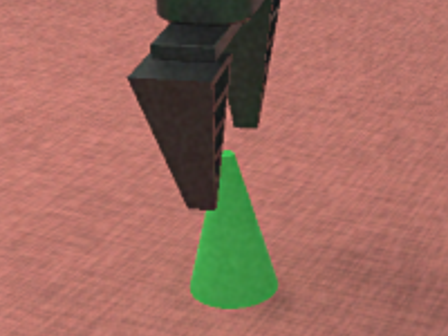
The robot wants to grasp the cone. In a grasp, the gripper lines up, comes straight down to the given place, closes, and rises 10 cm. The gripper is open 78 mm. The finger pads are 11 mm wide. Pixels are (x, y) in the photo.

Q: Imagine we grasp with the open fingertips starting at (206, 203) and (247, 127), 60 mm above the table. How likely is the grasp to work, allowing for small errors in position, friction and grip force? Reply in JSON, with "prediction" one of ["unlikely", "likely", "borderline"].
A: {"prediction": "likely"}
